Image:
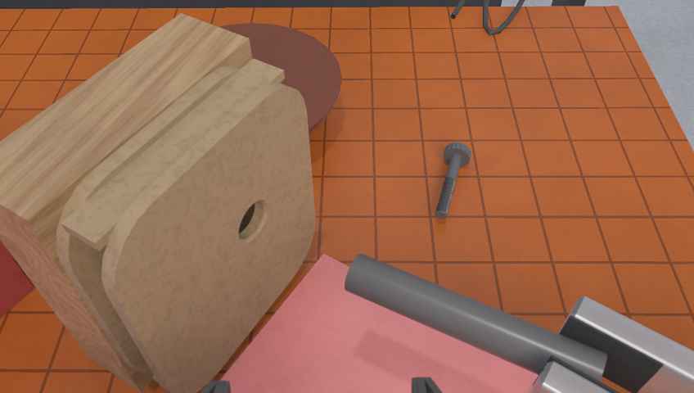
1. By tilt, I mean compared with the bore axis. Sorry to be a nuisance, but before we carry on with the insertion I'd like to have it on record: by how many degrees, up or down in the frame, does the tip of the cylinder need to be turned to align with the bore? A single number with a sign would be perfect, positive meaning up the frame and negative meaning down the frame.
+4°
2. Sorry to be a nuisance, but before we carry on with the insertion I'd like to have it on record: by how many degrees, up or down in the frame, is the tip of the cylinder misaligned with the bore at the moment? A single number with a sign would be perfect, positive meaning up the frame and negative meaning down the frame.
-4°
